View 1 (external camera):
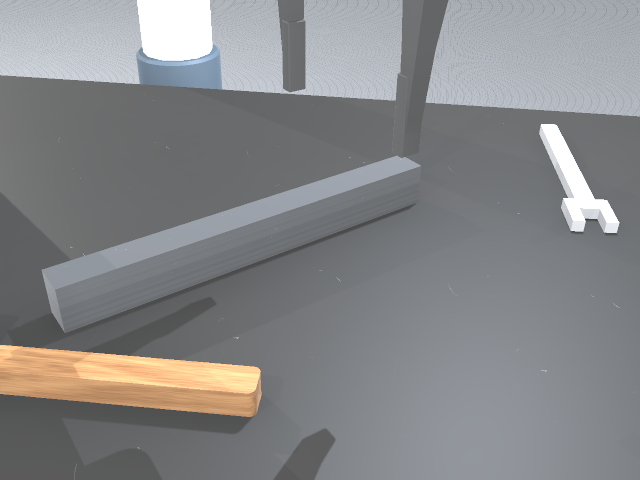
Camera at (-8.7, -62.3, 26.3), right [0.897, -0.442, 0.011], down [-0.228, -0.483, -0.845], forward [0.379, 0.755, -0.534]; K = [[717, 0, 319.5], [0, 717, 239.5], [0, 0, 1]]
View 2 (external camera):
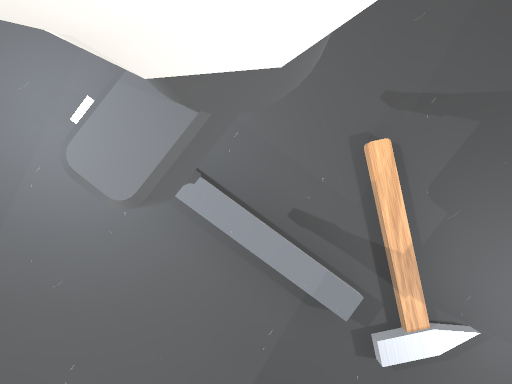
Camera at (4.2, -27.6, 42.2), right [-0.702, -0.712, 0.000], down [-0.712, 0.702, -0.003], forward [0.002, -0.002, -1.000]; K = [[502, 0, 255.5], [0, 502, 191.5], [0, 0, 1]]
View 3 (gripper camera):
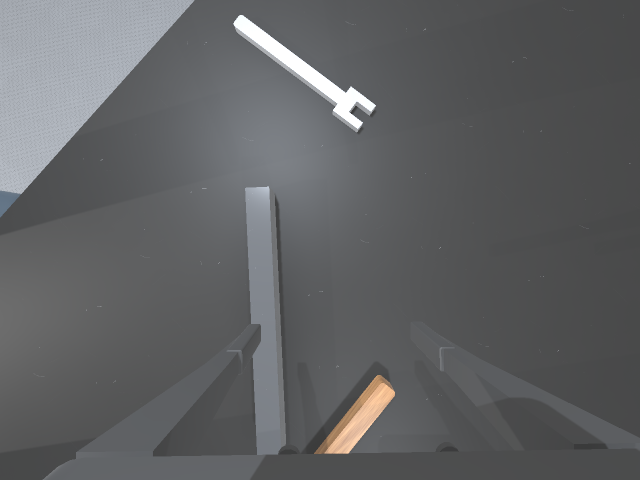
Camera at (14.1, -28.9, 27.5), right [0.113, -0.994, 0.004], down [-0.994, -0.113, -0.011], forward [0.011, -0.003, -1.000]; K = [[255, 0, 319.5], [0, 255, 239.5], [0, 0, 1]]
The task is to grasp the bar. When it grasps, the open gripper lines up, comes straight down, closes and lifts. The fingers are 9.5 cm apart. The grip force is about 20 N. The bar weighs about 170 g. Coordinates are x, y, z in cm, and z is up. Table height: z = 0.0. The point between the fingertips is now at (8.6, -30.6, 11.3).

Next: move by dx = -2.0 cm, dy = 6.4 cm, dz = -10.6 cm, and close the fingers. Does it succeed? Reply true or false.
true

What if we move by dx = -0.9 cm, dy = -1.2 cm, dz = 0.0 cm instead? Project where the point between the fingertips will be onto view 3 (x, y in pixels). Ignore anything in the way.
(353, 347)

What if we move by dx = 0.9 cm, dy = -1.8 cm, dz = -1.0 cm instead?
(362, 316)
